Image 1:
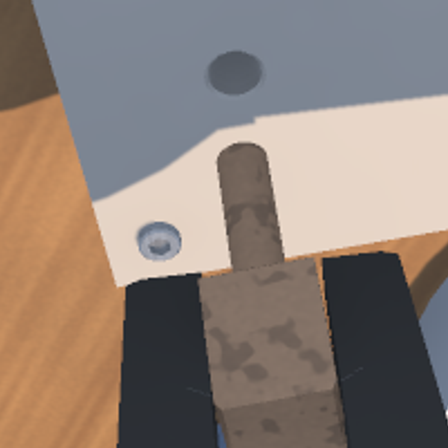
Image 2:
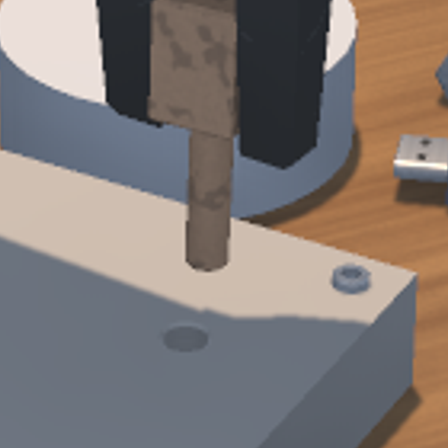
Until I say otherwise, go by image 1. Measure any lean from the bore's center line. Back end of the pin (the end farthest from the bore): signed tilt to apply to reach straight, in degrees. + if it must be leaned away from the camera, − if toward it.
-6°
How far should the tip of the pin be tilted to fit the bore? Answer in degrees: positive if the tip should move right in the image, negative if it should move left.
+2°
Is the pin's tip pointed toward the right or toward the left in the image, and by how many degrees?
Toward the left, 2°
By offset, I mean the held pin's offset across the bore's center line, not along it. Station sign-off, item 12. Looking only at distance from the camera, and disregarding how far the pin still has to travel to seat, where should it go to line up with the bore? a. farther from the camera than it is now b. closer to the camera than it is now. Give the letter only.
b
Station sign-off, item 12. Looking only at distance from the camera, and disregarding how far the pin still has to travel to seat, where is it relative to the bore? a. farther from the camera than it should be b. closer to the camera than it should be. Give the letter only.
a
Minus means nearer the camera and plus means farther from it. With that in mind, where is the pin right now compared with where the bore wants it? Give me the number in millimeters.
+4 mm
